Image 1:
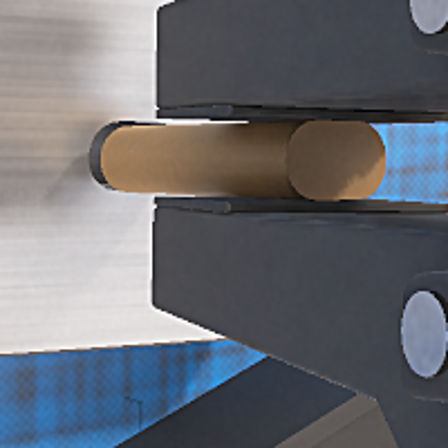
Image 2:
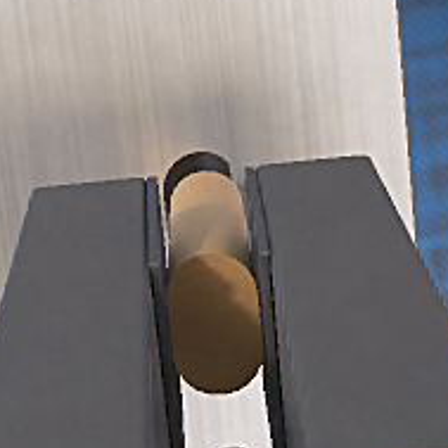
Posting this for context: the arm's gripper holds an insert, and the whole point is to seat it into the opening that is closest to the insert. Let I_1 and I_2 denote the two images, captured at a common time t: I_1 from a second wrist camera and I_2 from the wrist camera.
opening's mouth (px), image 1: (136, 156)
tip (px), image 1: (146, 159)
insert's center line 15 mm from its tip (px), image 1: (239, 159)
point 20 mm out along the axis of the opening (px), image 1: (257, 184)
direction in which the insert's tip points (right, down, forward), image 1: [-0.53, -0.03, 0.85]
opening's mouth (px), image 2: (203, 211)
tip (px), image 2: (208, 229)
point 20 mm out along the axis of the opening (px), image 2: (239, 267)
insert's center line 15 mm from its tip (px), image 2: (211, 274)
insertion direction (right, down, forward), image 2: [-0.13, -0.21, 0.97]
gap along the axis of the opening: 3 mm
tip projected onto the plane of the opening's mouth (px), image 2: (203, 220)
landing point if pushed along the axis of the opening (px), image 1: (128, 155)
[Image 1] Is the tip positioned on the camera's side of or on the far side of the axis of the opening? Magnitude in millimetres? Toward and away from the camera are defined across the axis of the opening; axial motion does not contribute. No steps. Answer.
camera's side, 1 mm
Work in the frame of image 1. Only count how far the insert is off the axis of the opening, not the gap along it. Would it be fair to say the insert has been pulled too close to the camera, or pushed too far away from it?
pulled
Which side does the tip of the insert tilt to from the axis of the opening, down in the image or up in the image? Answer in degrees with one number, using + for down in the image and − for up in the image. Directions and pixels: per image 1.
7
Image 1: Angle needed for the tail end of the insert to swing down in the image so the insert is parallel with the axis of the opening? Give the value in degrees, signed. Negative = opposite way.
7
